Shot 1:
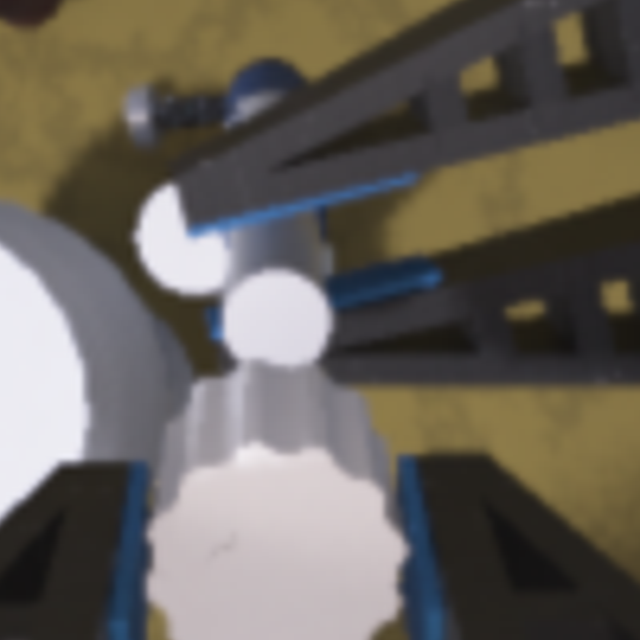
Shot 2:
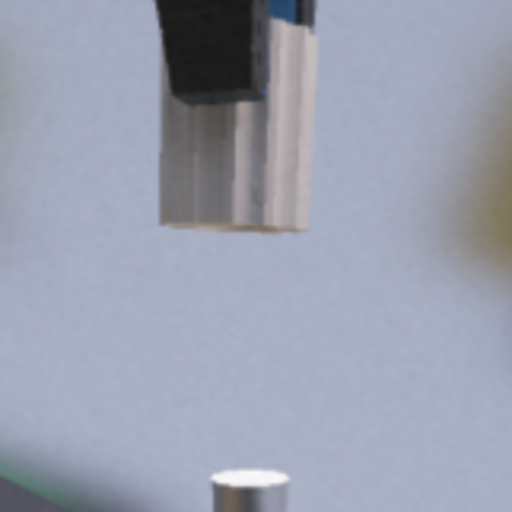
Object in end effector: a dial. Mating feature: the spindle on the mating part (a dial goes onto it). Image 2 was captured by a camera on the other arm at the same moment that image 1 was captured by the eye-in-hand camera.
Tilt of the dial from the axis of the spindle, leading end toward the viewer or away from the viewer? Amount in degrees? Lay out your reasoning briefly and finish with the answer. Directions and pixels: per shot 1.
Leading end at (274,466)
10 mm back along its center line: (274,519)
If it were straight, that would be at (275,525)
The difference has a component of 5.4 px toward the viewer
At about 14.26 px/mm, that's 5.4 / 14.26 = 0.4 mm
Its rear end leans asin(0.4 / 10) = 2° that way, so its leading end points away from the viewer
Final answer: 2° away

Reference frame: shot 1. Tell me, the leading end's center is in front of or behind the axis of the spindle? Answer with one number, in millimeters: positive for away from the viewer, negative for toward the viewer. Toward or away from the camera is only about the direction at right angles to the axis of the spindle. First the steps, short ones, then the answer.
Shot 1: leading end at (274,466), spindle at (276,323)
Shot 2: leading end at (233,228), spindle at (250,477)
Let g be the gap along the axis, d the offset away from shot 1's camera, and s the offset to the right in shot 1
s ≈ -0.4 mm
In shot 1 it looks 9.9 mm out along the axis: 0.3 g + 0.95 d = 9.9
In shot 2 it looks 26.4 mm out along the axis: 0.98 g + 0.04 d - 0.18 s = 26.4
Solving: g = 26.8 mm, d = 2.0 mm
Final answer: +2.0
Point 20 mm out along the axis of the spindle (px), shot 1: (278,407)
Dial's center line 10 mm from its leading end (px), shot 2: (236,124)
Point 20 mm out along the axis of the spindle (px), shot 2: (250,294)
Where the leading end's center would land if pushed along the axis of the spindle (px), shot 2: (235,476)
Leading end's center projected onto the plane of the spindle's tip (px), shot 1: (271,345)
